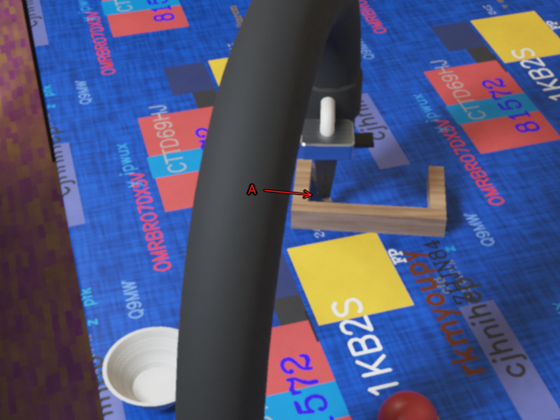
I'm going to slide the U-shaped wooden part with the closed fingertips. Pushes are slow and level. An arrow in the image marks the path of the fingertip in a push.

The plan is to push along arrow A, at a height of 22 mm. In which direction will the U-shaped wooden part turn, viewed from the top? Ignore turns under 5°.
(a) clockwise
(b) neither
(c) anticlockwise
b
